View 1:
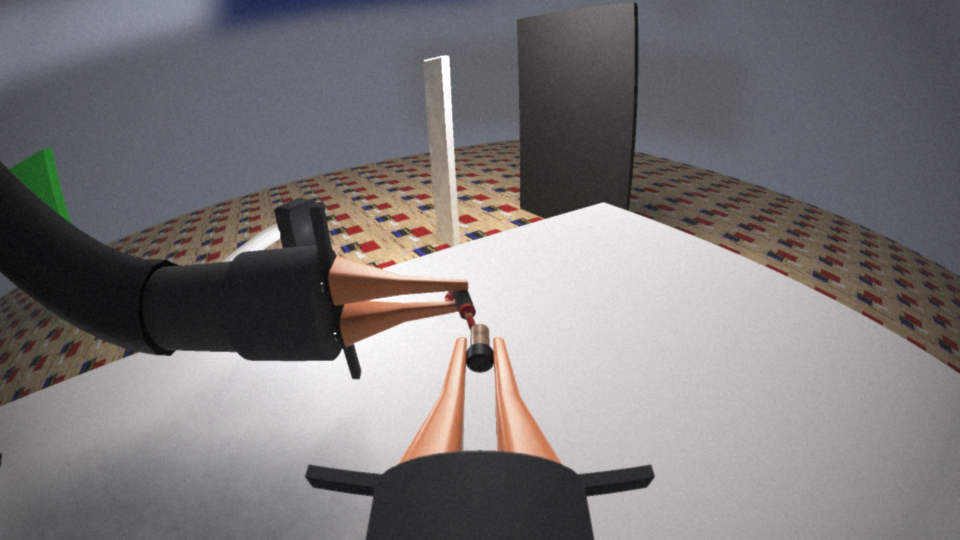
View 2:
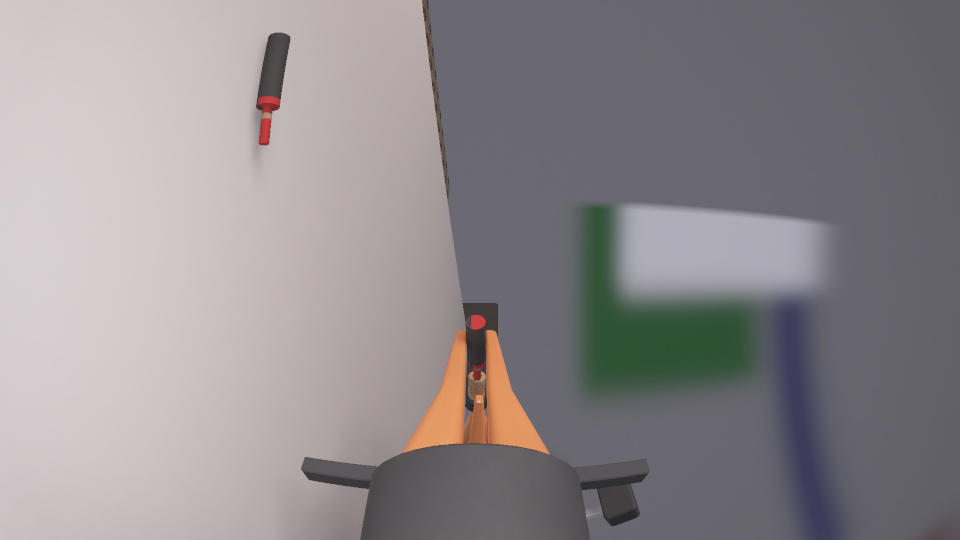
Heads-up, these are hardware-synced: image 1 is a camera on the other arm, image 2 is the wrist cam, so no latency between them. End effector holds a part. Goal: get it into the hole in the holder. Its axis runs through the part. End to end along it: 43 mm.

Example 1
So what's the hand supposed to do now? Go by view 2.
Swing the part's rear end 2.2° right and 12.9° away from the camera, pivoting on its tip. Shift the part 3 mm away from the camera. Then guide it straight in.
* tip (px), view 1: (473, 328)
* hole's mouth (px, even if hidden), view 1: (479, 330)
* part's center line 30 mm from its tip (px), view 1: (462, 297)
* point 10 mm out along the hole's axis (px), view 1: (479, 318)
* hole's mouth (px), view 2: (477, 375)
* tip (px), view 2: (477, 377)
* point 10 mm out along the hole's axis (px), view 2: (477, 361)
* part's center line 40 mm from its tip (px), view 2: (475, 326)
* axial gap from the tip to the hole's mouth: 2 mm
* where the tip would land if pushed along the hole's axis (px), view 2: (477, 379)
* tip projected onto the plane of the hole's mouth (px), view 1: (473, 330)
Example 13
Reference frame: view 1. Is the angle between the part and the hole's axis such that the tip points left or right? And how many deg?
right, 12.8°
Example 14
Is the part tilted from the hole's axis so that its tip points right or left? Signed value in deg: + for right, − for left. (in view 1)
12.8
